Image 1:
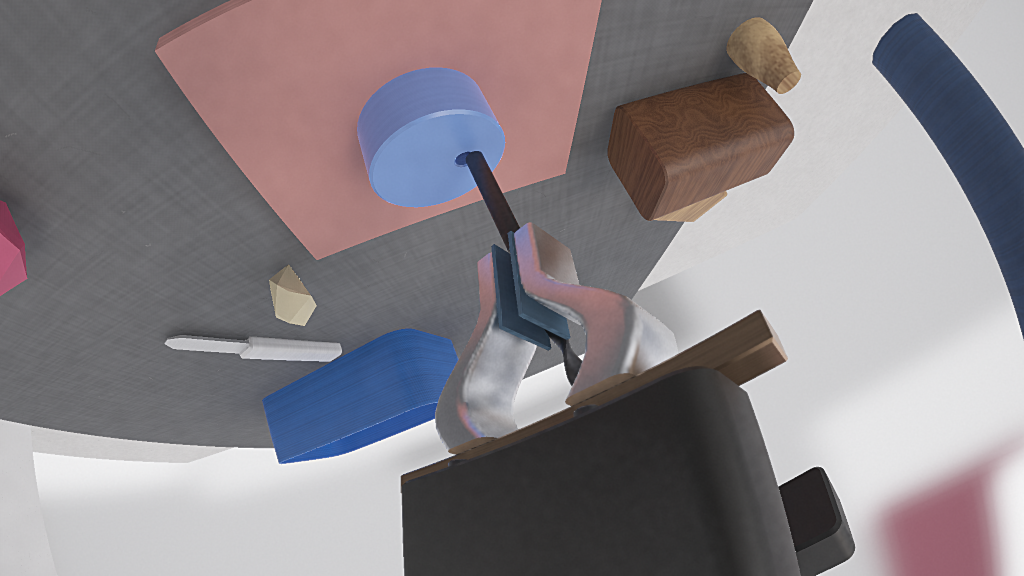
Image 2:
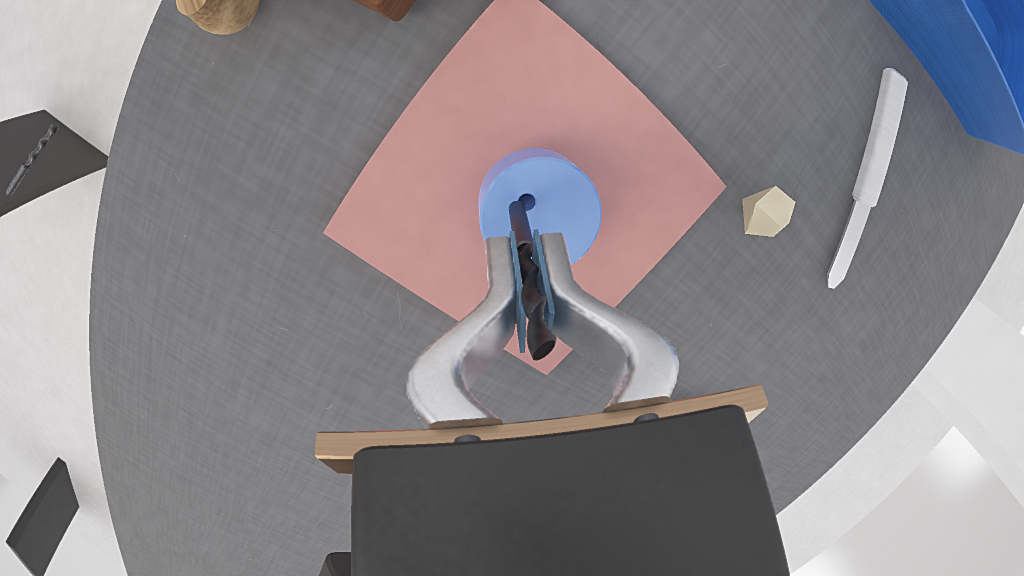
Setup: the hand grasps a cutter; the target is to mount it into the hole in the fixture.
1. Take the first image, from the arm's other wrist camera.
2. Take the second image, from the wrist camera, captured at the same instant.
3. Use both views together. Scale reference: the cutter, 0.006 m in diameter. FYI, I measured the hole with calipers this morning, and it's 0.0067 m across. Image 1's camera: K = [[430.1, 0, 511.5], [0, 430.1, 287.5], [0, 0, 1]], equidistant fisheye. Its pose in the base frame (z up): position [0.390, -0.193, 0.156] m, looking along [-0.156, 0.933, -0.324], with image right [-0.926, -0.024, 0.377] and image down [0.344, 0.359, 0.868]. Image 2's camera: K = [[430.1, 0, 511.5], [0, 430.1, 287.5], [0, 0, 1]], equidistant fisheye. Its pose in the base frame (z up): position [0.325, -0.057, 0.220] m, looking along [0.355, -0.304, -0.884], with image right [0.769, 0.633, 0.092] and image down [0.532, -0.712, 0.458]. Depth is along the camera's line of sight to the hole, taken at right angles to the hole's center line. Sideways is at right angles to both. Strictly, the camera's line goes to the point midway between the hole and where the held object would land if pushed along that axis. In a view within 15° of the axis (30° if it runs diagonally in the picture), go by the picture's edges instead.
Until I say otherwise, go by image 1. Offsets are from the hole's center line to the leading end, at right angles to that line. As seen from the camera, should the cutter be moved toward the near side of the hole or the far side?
far
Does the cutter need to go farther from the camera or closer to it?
Farther from the camera, by 3.0 mm.
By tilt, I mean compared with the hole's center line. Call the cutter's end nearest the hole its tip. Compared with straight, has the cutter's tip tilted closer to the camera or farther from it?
Farther from the camera.
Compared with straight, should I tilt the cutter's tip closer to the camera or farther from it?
Closer to the camera.
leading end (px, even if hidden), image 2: [516, 208]
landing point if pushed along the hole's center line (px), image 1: [470, 150]
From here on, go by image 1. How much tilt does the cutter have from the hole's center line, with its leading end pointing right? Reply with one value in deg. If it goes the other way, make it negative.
-1
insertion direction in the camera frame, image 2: [-0.09, -0.46, 0.88]
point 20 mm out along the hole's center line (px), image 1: [485, 206]
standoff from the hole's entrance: 2.5 mm
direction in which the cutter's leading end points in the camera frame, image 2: [-0.05, -0.49, 0.87]
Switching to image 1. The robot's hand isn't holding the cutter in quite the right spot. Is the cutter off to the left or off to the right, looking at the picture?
It's off to the right.
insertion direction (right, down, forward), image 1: [-0.38, -0.87, 0.32]
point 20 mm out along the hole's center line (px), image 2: [534, 219]
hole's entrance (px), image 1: [465, 159]
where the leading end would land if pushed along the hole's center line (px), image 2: [516, 206]
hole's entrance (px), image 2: [526, 202]
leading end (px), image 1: [473, 156]
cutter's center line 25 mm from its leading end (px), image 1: [502, 214]
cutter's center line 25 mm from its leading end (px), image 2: [521, 234]
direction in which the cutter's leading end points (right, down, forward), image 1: [-0.38, -0.85, 0.37]
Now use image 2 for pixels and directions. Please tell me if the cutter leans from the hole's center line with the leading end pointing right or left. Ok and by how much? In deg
right, 3°
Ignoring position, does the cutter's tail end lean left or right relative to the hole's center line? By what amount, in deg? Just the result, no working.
left, 3°
